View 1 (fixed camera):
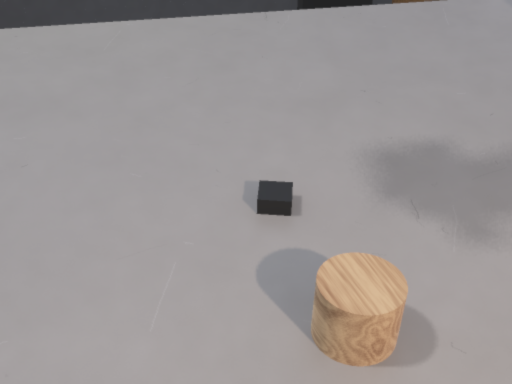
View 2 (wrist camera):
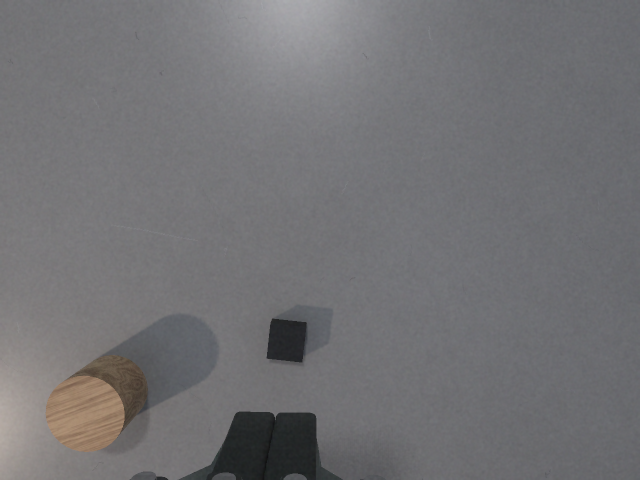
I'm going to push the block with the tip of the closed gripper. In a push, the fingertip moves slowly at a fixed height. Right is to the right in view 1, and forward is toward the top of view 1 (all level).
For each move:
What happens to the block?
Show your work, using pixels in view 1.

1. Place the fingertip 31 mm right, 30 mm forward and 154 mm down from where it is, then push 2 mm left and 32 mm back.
Center of mass: (275, 197)
Path: (289, 165) to (288, 192)
Looking along the push, its line passes 8 mm left of the center of mass.
Pushing on the left turns it clockwise.
Answer: It slides, and turns clockwise by about 35° (seen from above).
